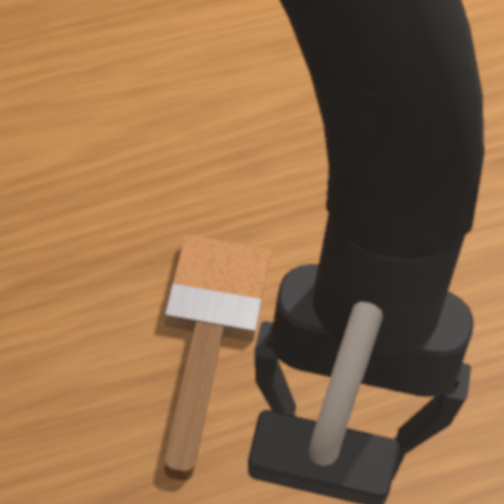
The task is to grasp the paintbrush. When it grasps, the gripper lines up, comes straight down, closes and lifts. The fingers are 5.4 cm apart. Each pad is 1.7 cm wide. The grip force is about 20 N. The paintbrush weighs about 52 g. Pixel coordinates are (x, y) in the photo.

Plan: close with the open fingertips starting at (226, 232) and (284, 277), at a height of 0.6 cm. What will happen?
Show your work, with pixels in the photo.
Way in: clear.
The fingers overlap it by 0.6 cm from their tips.
They meet a corner or a slope.
That's too steep for friction to hold.
Answer: It slips out as the fingers close.
